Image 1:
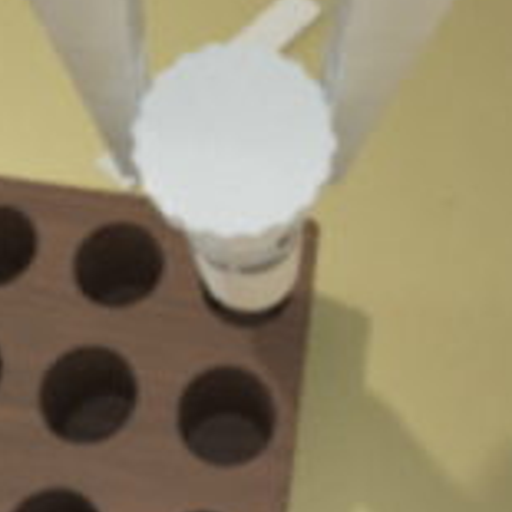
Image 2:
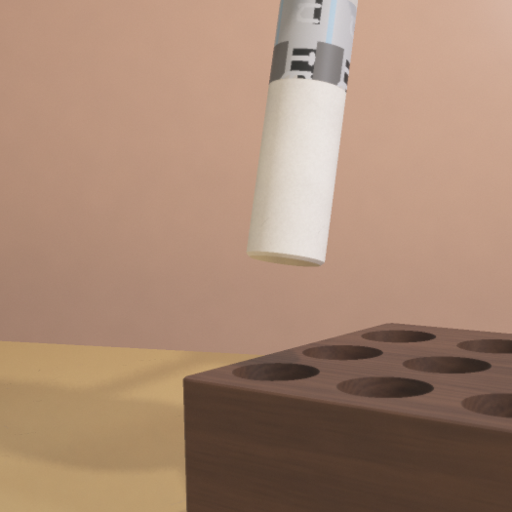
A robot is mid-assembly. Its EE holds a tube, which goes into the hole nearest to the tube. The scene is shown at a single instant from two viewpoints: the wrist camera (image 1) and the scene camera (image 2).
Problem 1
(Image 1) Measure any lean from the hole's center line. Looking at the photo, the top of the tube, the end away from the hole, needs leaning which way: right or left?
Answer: right

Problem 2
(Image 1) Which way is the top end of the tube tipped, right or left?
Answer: It's tipped left.

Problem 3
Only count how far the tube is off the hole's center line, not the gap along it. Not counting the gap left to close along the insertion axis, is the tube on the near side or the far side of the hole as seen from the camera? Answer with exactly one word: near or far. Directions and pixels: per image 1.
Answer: near

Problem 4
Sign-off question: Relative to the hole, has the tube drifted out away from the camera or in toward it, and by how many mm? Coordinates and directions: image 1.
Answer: In toward the camera, 7.5 mm

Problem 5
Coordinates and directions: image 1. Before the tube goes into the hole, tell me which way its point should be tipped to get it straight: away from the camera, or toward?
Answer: Toward
